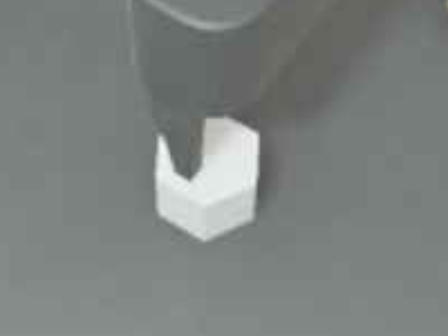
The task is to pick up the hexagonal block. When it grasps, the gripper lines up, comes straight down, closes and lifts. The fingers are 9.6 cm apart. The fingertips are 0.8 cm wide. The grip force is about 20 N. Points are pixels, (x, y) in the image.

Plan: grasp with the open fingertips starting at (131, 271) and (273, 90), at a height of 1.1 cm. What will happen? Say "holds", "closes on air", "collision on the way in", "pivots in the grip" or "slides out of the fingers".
holds
